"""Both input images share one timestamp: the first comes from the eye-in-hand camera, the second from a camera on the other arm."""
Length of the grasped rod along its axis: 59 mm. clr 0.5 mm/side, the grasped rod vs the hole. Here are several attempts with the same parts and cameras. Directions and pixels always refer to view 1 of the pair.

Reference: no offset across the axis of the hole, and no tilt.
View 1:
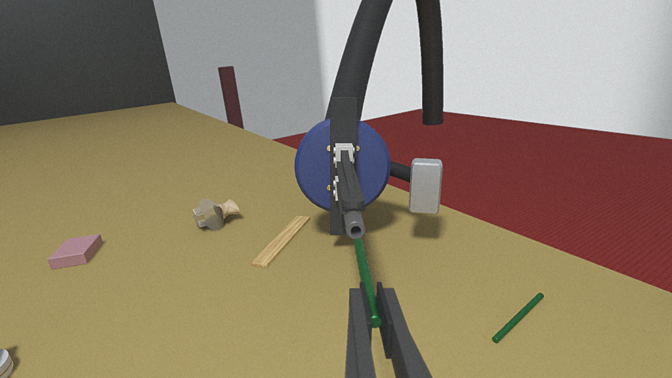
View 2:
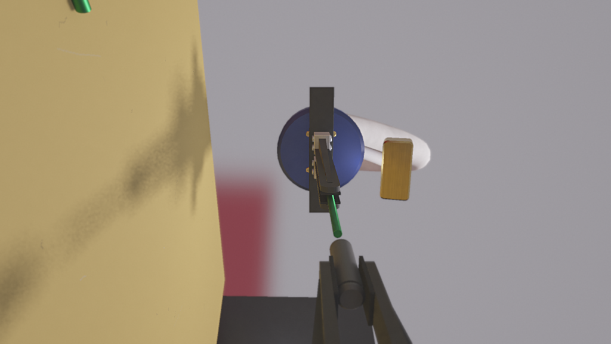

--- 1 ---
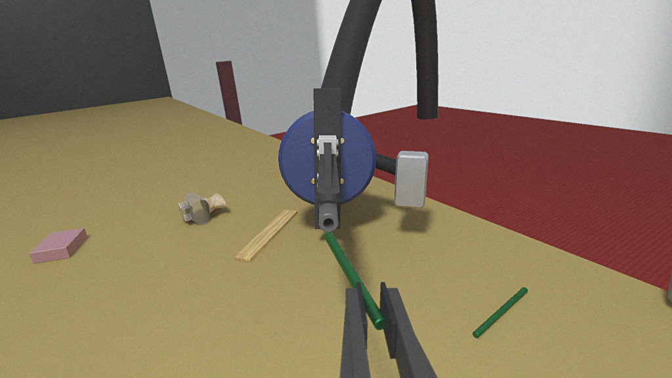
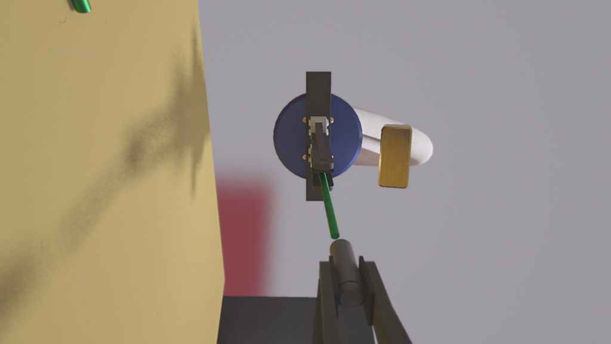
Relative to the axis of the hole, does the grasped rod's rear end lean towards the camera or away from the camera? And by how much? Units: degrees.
Away, 5°

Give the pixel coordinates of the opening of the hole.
(328, 223)

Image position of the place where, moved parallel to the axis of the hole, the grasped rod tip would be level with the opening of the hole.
(328, 225)

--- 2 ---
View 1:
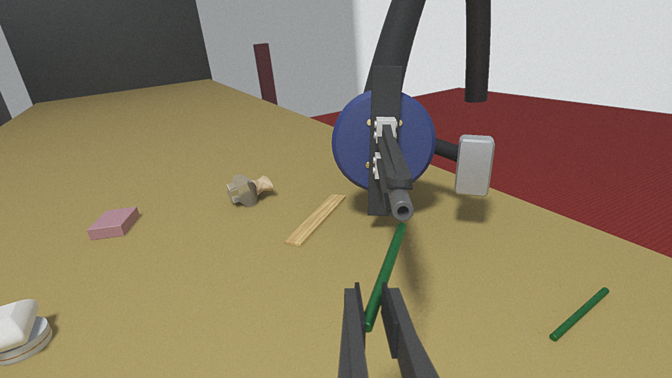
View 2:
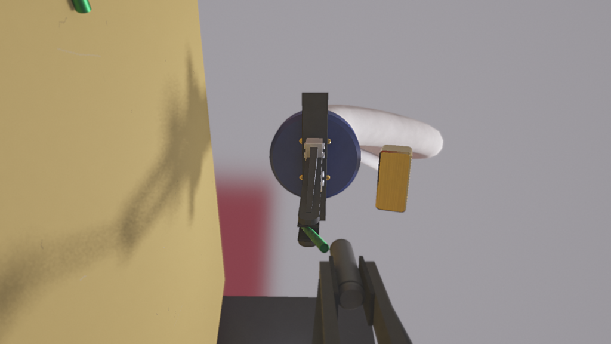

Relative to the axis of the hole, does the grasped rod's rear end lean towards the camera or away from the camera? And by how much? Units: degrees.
Away, 3°

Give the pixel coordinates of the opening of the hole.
(403, 211)

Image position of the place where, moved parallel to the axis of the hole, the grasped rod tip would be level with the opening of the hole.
(401, 225)
